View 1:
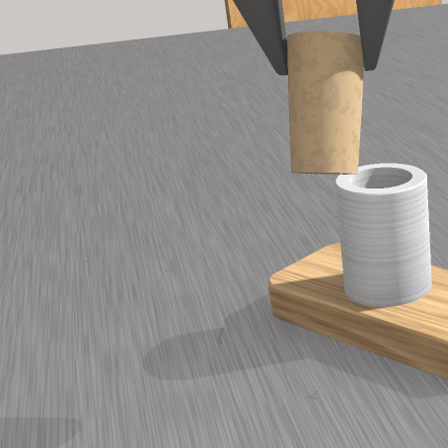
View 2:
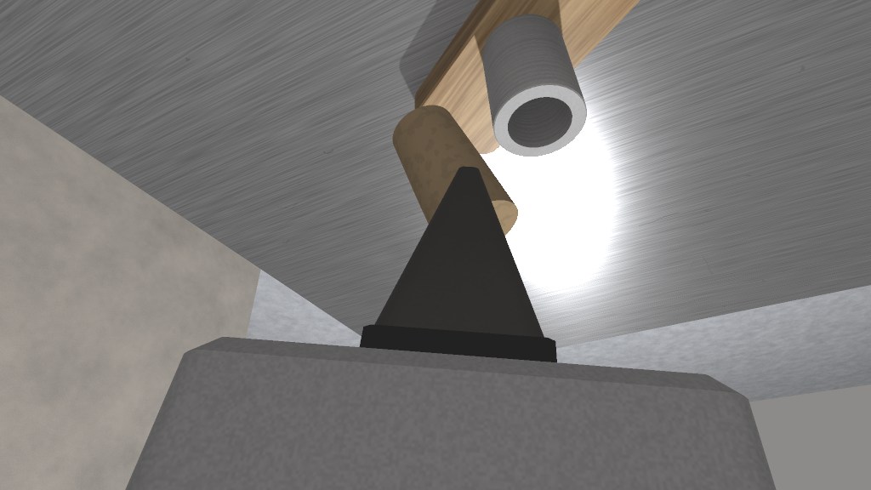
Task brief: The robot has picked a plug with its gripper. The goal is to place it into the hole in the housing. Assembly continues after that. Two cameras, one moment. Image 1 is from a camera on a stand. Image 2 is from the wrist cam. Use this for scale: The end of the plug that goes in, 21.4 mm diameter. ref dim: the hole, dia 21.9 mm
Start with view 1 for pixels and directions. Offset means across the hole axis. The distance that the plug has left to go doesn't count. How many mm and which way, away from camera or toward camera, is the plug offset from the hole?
38 mm toward the camera.
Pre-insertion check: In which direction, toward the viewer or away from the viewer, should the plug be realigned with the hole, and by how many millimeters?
Away from the viewer, 38 mm
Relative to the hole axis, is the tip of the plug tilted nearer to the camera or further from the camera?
Nearer
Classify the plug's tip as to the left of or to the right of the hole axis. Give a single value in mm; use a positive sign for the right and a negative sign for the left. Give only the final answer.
-18
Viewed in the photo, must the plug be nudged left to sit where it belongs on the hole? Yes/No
No
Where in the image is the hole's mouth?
(380, 177)
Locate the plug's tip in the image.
(324, 173)
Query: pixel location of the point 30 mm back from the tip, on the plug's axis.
(325, 70)
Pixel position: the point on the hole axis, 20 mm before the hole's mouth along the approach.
(376, 120)
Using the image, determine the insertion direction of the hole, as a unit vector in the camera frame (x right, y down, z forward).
[0.06, 0.91, 0.41]
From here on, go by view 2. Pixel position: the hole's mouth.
(539, 123)
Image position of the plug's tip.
(423, 132)
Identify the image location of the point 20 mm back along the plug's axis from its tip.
(449, 178)
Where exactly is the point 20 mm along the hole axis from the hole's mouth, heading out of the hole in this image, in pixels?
(549, 165)
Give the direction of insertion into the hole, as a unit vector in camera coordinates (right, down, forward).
[-0.03, -0.81, 0.58]
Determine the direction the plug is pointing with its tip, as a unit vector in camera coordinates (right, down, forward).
[-0.39, -0.77, 0.50]
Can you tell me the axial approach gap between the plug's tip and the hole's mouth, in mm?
16 mm
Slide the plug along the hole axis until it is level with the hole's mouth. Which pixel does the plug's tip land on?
(422, 99)
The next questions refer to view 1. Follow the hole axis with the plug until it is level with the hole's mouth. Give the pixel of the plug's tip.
(329, 222)
